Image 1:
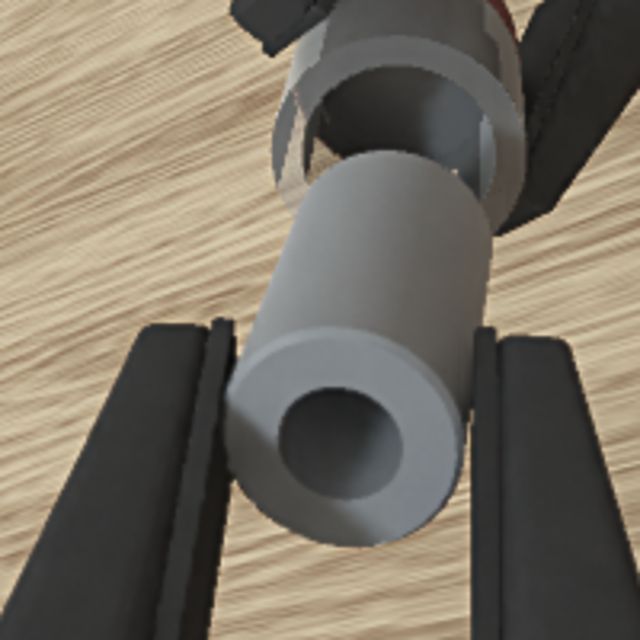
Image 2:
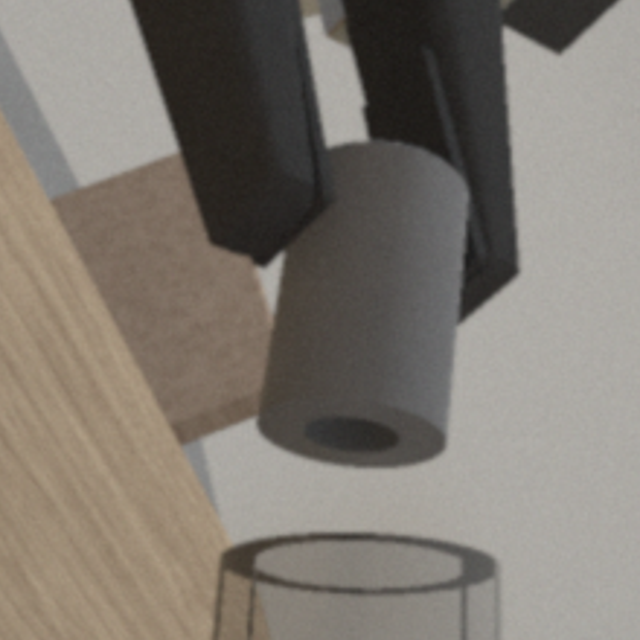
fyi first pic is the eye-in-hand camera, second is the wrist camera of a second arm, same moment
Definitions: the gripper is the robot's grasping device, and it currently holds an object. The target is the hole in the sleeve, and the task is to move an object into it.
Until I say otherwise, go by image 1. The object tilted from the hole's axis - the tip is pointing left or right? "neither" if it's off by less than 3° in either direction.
right
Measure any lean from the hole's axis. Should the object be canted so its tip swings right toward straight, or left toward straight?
Left
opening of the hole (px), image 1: [398, 155]
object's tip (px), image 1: [392, 243]
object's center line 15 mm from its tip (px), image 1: [364, 349]
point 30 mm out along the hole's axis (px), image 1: [379, 354]
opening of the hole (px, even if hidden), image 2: [360, 566]
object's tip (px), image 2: [351, 435]
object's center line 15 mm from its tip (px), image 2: [370, 282]
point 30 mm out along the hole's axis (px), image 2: [374, 238]
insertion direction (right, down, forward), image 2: [-0.02, 0.88, -0.47]
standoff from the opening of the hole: 11.6 mm
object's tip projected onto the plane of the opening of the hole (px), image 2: [345, 569]
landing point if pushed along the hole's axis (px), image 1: [398, 176]
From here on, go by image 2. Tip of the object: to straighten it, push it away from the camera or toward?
Away
